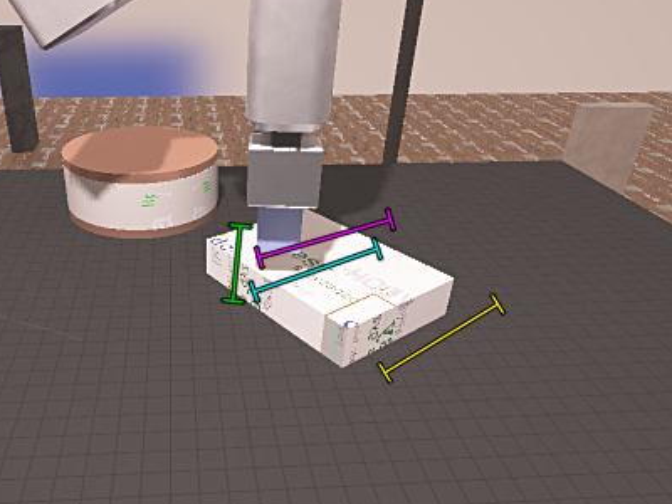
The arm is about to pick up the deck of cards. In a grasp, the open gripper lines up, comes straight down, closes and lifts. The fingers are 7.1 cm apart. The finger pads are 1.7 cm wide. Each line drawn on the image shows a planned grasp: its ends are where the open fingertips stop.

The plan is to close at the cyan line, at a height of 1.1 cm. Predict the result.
It's held firmly, and lifts cleanly.
